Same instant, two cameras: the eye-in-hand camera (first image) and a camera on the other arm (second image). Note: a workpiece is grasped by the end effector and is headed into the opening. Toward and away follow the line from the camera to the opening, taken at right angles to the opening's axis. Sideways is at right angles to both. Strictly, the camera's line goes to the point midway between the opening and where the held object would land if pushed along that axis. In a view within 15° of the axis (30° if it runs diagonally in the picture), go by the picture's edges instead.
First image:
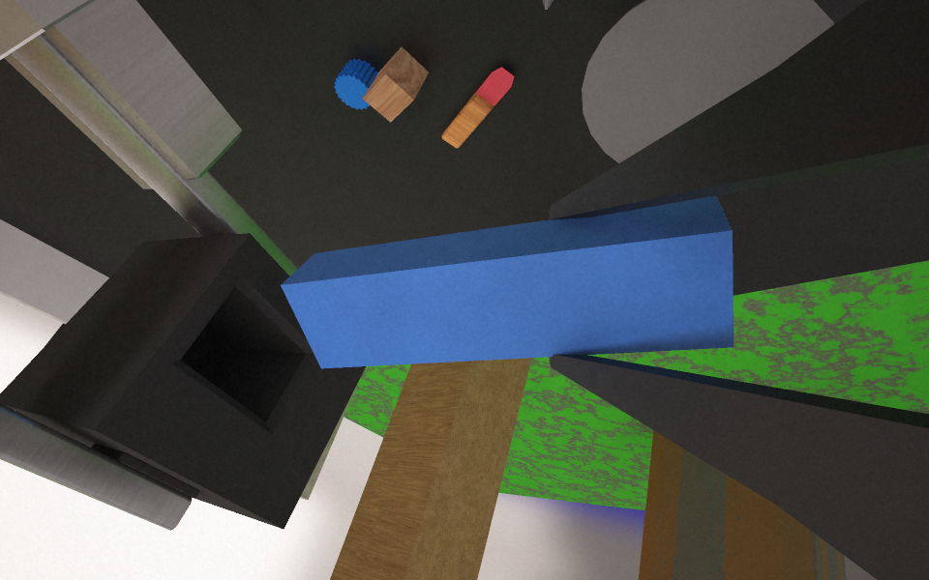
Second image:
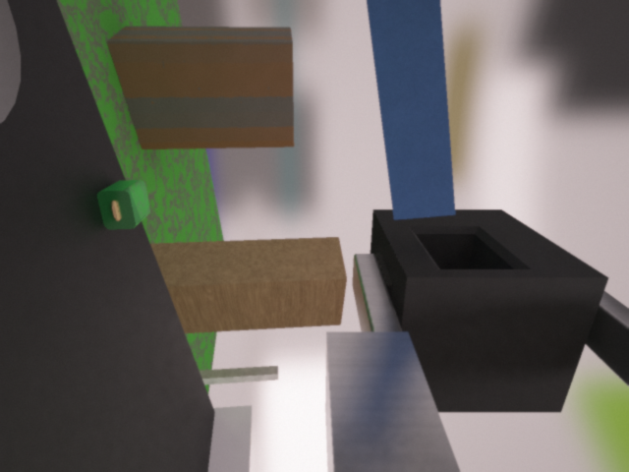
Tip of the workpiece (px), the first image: (317,310)
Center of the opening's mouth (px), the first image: (256,357)
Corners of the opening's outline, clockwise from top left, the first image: (240,286), (311,354), (271,423), (185,360)
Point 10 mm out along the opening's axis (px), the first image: (285,360)
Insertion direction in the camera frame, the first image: [-0.87, 0.00, 0.50]
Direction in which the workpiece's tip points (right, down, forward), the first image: [-0.94, 0.10, 0.34]
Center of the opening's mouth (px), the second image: (461,244)
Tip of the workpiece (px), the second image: (425,205)
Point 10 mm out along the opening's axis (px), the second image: (467,213)
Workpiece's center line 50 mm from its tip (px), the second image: (406,2)
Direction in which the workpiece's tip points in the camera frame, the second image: [0.19, 0.93, 0.31]
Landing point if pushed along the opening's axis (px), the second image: (420,247)
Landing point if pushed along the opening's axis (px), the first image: (279,309)
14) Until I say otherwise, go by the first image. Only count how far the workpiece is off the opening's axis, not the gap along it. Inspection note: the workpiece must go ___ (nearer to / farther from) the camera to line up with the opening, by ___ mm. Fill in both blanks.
Nearer to, 5 mm
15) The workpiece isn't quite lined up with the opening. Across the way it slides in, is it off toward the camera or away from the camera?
away
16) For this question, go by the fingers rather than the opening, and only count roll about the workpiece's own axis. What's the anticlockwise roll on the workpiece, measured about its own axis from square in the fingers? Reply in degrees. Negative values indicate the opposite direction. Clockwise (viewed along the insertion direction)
31
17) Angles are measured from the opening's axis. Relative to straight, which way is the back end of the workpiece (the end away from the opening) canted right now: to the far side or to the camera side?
Far side
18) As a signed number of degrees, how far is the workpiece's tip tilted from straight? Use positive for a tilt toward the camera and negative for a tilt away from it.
+9°
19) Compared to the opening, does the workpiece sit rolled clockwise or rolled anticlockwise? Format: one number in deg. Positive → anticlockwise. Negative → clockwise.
-19
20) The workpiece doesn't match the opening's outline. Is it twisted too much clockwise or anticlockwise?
clockwise
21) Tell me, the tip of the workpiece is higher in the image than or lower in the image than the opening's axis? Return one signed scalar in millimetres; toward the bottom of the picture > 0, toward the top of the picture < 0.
-12
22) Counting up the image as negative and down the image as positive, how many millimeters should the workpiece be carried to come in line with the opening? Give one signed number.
+12 mm
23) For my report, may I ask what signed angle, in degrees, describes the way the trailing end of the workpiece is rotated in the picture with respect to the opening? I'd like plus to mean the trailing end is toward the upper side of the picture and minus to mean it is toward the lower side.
+7°
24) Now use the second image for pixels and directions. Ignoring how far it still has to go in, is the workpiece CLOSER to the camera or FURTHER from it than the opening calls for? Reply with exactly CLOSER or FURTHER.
CLOSER
